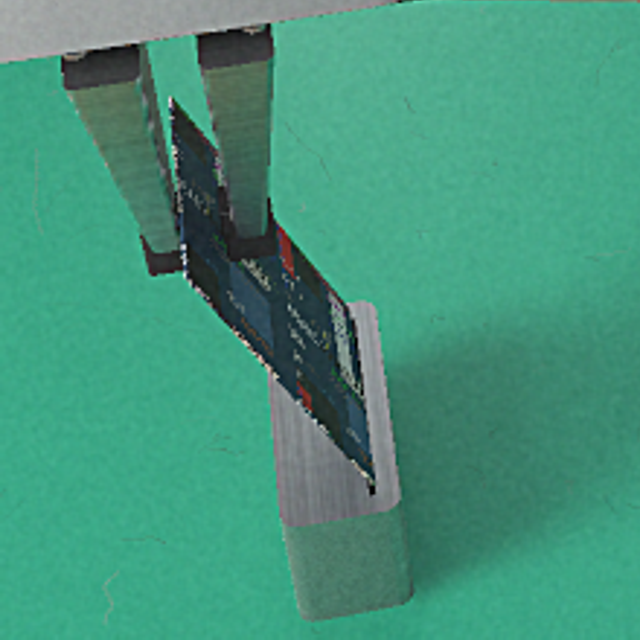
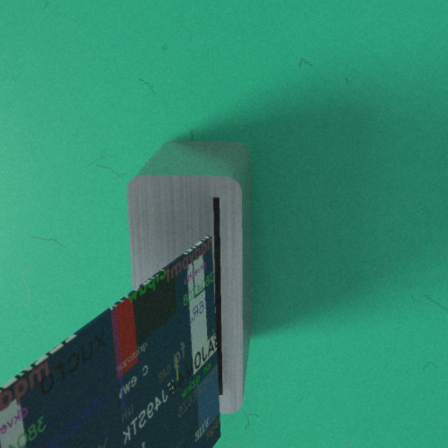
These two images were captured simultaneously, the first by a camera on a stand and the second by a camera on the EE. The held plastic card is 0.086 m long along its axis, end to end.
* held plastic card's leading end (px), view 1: [361, 394]
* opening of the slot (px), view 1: [361, 403]
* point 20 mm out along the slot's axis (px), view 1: [353, 349]
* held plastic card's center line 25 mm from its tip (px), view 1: [311, 337]
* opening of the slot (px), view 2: [218, 301]
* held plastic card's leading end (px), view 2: [215, 340]
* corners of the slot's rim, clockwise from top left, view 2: [213, 201], [219, 201], [222, 393], [216, 393]
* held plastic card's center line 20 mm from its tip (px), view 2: [171, 387]
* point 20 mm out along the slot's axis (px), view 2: [208, 343]
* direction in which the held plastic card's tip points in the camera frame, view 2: [0.37, -0.28, 0.88]
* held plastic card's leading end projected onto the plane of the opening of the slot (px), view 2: [219, 320]
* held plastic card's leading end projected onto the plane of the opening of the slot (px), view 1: [365, 420]
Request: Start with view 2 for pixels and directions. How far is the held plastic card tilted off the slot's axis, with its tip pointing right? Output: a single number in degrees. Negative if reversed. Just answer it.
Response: 20
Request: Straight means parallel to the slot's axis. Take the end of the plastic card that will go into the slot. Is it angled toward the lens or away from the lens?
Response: Toward the lens
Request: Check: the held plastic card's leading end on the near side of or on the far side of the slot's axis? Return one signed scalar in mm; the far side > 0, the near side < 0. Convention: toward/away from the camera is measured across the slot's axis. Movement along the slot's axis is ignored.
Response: 5.1
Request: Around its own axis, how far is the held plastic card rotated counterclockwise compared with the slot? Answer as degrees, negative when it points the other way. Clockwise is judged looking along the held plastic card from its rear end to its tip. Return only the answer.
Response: 1
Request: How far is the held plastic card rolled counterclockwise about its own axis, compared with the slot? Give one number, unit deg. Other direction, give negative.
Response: 1
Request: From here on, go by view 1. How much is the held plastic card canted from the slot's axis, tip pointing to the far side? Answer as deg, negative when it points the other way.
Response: 0
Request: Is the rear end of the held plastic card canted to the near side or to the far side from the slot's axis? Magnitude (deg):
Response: 0°
